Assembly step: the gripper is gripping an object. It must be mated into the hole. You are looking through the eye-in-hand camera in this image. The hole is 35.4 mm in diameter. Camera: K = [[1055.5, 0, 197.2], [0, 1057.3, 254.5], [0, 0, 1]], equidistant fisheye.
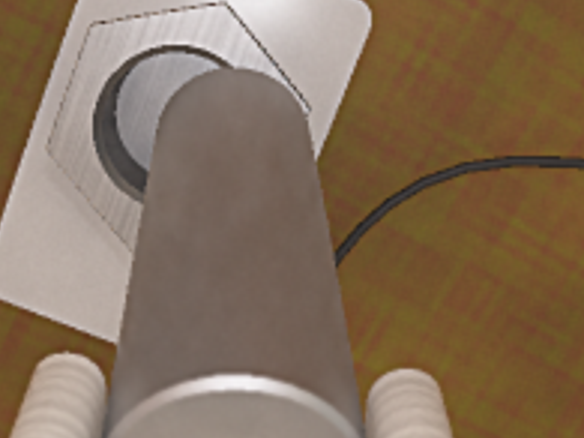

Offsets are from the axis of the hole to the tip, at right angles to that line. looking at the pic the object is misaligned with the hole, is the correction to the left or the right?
to the left
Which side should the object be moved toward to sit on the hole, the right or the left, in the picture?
left
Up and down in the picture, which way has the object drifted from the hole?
Down
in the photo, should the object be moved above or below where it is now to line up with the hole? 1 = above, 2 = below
1
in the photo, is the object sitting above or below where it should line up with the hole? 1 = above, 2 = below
2
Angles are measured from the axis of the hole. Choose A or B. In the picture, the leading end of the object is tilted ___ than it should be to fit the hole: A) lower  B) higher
B
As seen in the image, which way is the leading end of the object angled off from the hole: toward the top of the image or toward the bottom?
top
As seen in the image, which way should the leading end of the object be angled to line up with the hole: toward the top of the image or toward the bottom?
bottom
